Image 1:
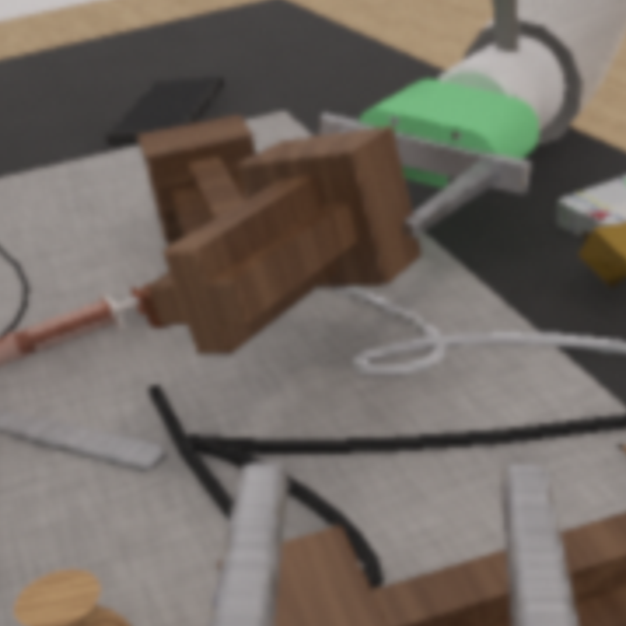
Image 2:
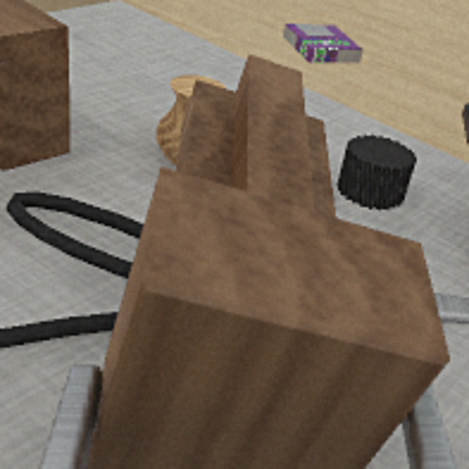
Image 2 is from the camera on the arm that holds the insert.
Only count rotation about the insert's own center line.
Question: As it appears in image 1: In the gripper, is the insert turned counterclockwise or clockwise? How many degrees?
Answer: Counterclockwise, 18°
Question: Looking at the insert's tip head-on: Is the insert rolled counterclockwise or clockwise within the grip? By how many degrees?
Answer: Counterclockwise, 18°
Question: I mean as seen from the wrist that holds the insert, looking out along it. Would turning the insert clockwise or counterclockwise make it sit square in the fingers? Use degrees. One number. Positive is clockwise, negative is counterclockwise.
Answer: -18
